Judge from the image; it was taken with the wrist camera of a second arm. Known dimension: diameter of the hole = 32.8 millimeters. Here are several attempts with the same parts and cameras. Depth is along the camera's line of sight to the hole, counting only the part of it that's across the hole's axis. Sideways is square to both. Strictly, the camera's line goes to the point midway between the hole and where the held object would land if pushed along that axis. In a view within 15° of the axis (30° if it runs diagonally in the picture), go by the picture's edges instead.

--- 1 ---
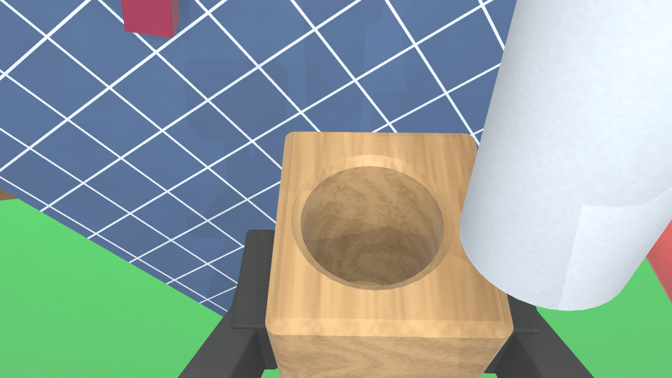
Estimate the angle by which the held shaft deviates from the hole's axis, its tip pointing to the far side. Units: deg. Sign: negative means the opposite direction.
-8

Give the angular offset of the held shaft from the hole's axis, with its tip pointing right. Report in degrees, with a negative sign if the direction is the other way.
3

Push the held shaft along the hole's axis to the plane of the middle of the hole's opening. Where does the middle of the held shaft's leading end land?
(520, 274)

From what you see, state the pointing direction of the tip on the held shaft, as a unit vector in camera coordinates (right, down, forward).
[0.00, 0.71, 0.70]

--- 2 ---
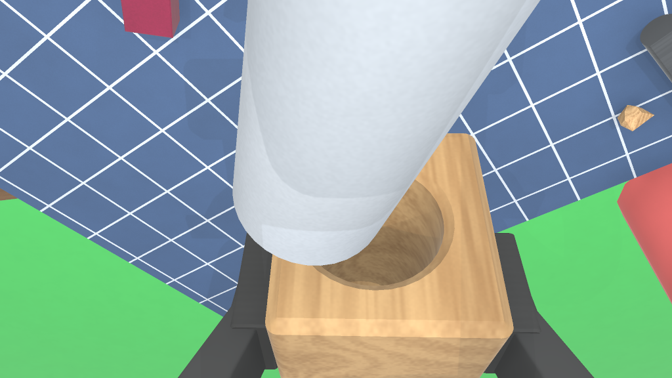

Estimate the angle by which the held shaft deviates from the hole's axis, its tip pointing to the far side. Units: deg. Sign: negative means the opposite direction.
8

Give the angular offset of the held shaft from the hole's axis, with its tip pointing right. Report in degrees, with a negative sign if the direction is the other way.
-13

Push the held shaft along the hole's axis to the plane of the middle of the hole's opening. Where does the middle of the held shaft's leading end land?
(313, 232)

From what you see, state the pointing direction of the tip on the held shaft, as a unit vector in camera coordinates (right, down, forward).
[-0.21, 0.48, 0.85]

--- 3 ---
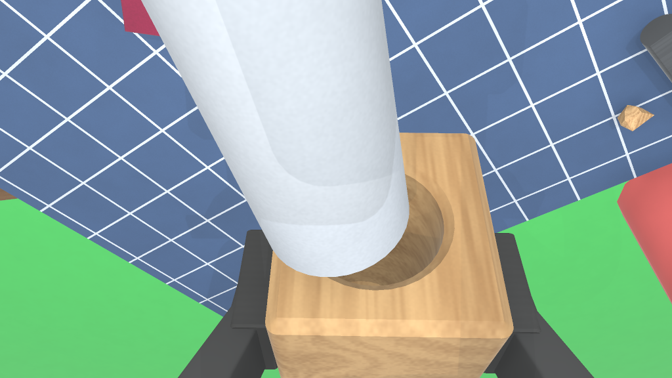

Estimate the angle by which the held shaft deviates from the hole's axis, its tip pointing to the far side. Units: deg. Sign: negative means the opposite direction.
-2

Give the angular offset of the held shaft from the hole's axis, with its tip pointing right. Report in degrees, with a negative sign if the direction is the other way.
11

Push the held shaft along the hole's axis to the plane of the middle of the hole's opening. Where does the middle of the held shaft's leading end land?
(336, 231)

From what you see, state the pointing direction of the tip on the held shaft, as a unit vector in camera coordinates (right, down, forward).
[0.19, 0.63, 0.75]

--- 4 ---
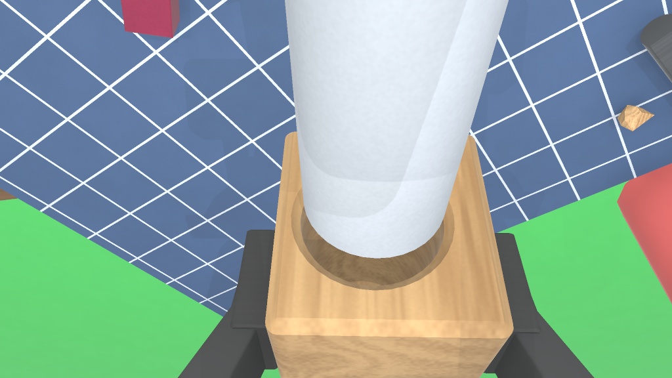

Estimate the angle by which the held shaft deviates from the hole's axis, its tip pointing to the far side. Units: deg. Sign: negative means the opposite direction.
0

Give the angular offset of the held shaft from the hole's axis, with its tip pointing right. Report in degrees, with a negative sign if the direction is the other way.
0

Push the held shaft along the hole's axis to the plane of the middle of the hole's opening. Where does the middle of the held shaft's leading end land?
(372, 215)

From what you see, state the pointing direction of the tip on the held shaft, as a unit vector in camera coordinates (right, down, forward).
[0.00, 0.61, 0.79]
